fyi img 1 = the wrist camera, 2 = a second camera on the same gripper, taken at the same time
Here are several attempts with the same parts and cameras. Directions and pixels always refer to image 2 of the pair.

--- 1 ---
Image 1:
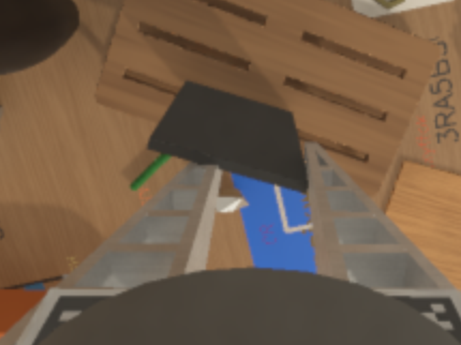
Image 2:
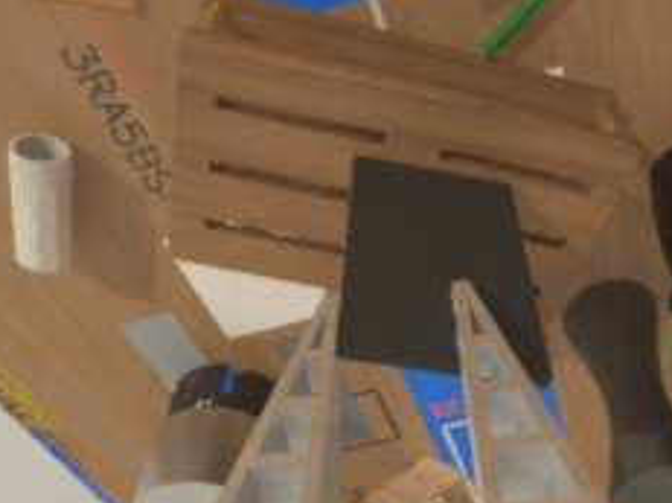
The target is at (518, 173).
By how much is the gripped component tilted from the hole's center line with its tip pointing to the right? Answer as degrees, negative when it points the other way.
0
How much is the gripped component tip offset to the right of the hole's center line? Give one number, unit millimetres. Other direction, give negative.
-27.3
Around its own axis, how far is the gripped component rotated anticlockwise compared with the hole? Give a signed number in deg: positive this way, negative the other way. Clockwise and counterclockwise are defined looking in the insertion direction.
3

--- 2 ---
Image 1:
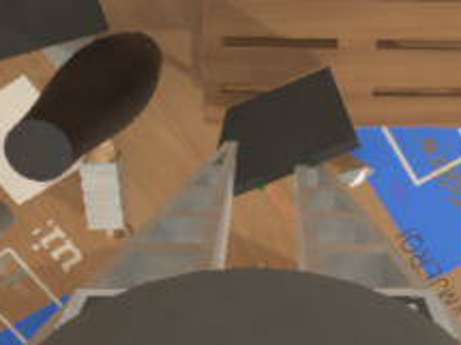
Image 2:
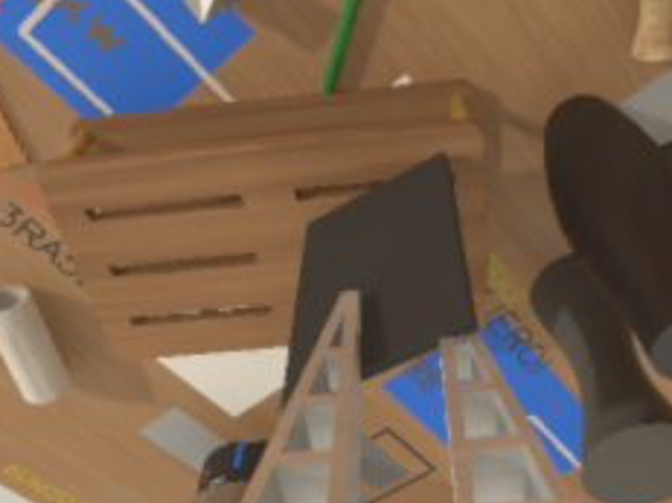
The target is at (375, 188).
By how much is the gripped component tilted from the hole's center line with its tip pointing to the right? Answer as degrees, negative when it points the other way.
0
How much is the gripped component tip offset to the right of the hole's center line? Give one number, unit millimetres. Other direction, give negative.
0.1
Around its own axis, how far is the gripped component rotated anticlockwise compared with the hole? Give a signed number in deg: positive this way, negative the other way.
24

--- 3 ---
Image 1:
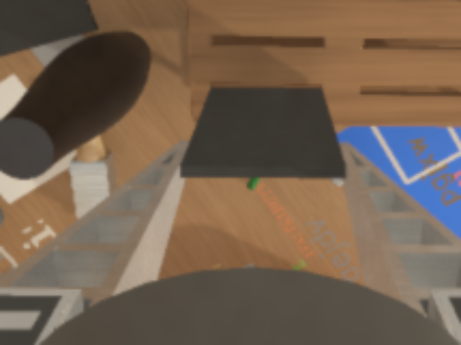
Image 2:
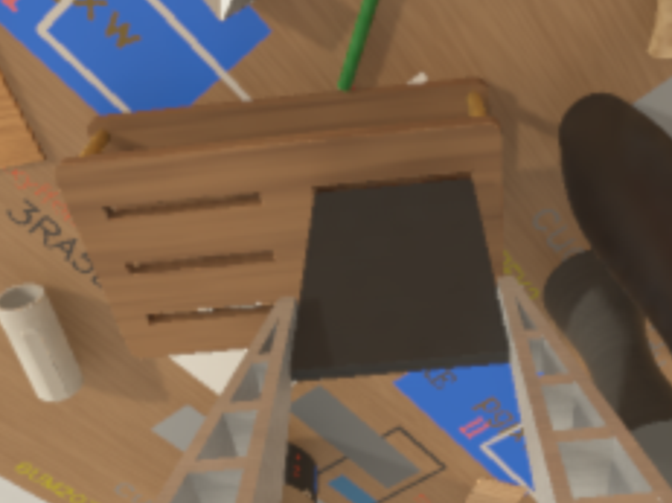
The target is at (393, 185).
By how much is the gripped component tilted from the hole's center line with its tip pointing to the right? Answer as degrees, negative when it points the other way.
0
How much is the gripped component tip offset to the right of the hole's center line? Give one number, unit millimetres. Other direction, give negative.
0.0
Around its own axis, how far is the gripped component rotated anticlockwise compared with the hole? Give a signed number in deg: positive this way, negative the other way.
0

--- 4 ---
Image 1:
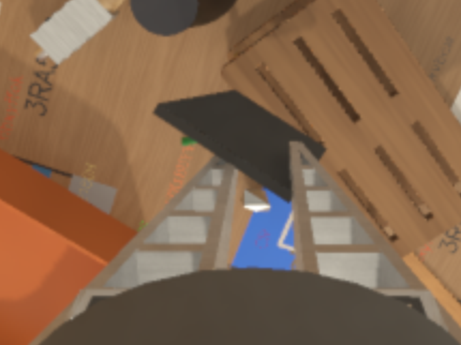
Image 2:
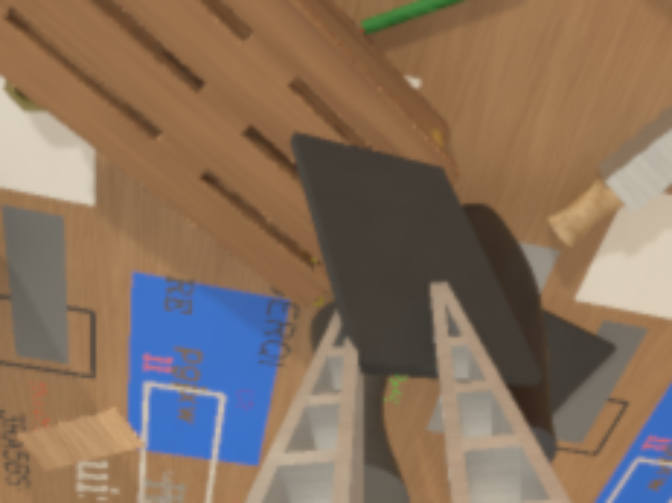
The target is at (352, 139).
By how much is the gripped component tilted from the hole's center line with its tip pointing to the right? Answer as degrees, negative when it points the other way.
-13
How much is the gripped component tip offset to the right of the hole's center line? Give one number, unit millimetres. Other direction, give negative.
5.6
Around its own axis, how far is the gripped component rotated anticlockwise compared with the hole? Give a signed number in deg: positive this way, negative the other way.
23

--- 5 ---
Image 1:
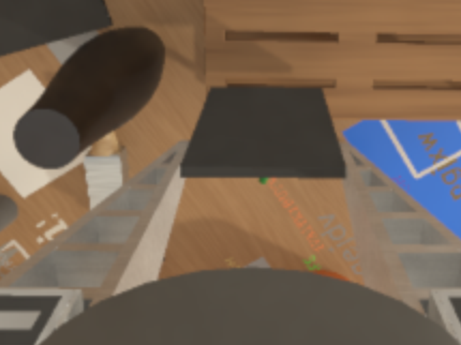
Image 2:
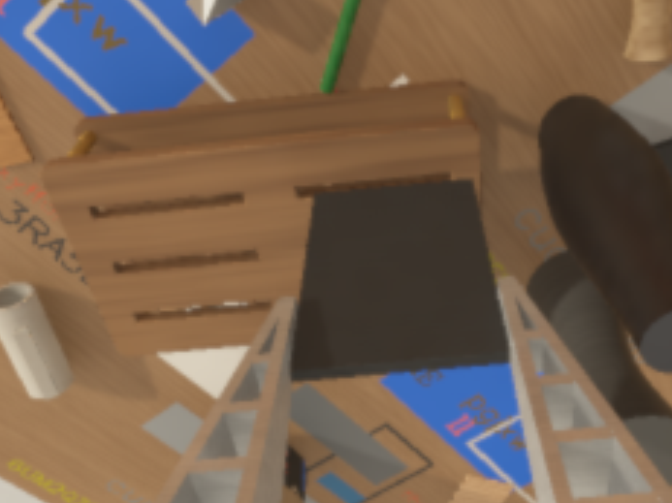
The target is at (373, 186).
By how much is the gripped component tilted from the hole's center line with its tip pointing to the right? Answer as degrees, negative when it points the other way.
0
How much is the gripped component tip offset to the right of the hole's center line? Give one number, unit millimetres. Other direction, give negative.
6.5
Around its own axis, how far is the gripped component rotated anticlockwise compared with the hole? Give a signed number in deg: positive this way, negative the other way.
0

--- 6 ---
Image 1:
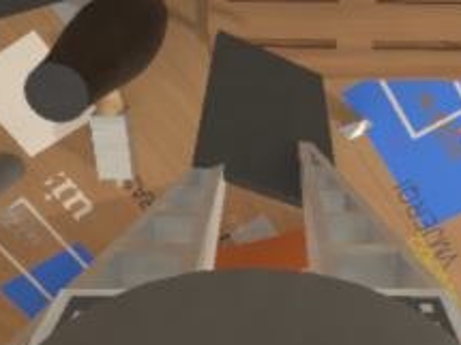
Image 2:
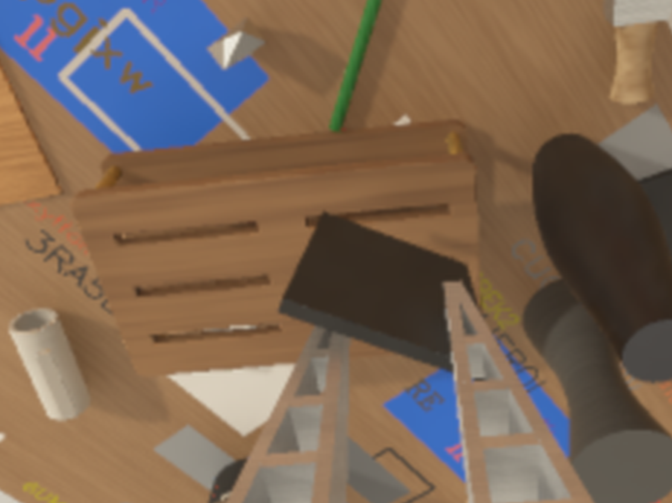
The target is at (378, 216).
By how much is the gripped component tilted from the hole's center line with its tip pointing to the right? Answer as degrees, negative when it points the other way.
2
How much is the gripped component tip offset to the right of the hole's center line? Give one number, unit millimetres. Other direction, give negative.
5.5
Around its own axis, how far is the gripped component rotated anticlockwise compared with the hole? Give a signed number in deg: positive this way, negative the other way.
-26
